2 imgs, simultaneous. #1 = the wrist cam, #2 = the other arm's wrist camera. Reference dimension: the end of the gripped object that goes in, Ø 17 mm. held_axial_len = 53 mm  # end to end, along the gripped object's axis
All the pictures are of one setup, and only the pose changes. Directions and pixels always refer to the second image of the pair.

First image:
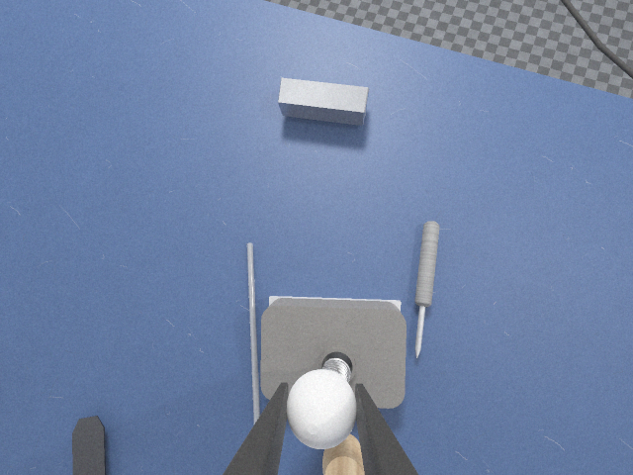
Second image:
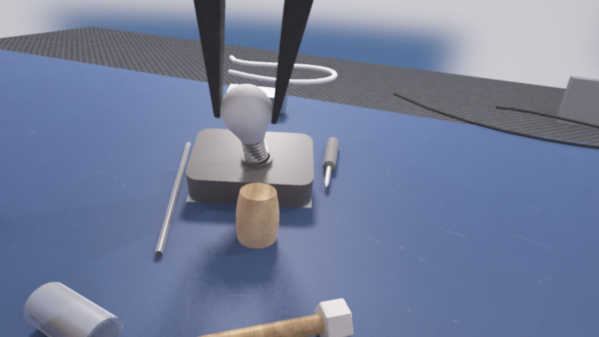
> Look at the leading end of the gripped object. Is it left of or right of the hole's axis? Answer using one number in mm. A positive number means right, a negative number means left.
-0.3

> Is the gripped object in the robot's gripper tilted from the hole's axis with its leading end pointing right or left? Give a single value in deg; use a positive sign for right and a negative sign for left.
10

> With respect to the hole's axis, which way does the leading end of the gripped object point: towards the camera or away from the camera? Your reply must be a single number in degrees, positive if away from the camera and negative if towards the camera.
0

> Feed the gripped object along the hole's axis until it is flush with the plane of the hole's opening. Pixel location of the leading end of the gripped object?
[256, 157]

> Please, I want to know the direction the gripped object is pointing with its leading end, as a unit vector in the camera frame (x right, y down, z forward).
[0.10, 0.75, 0.65]

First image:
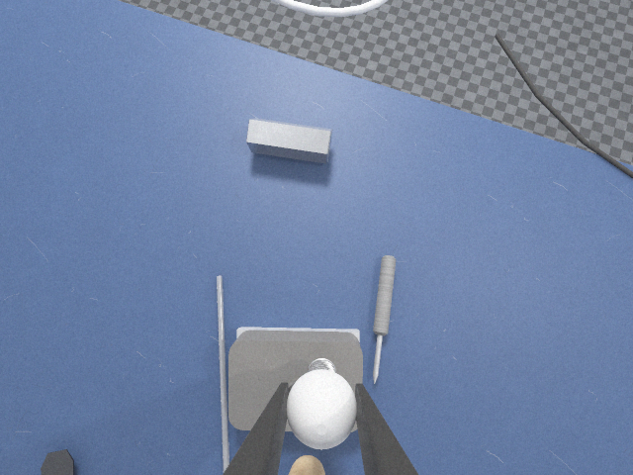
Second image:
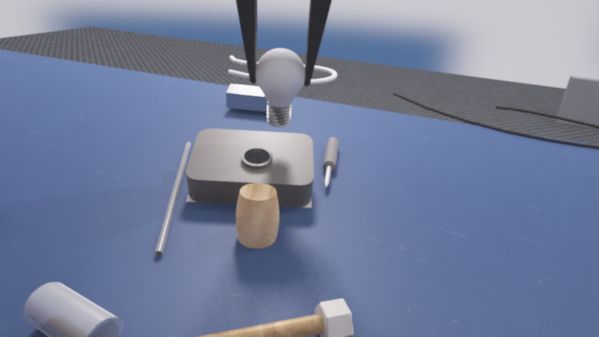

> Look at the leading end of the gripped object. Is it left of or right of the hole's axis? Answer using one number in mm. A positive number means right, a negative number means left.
14.7

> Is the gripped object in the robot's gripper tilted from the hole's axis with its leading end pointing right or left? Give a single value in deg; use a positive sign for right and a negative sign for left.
0

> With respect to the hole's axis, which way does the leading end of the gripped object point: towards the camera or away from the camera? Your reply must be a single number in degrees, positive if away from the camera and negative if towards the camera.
0

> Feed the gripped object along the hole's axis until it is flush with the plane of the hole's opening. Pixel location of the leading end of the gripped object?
[278, 137]

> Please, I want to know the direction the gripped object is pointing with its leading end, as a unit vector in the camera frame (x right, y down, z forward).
[-0.06, 0.76, 0.64]

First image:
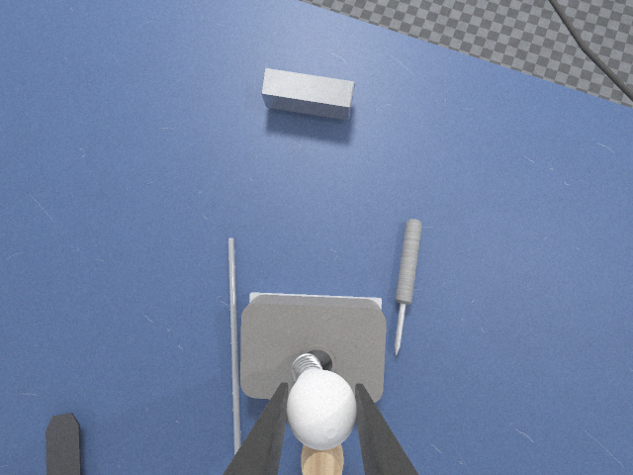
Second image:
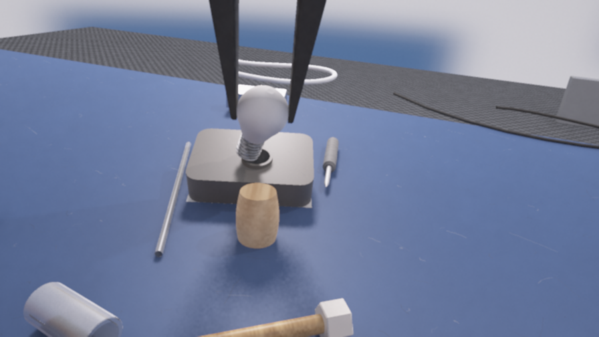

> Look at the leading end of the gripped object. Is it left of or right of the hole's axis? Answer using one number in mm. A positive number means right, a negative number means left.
-6.6

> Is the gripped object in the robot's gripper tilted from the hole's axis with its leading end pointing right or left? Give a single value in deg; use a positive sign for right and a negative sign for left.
-16

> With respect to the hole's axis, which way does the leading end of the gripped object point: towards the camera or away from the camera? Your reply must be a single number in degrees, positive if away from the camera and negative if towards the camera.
5

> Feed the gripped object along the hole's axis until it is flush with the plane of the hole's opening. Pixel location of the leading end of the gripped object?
[247, 155]

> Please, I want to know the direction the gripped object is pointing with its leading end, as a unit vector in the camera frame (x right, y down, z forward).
[-0.34, 0.68, 0.65]
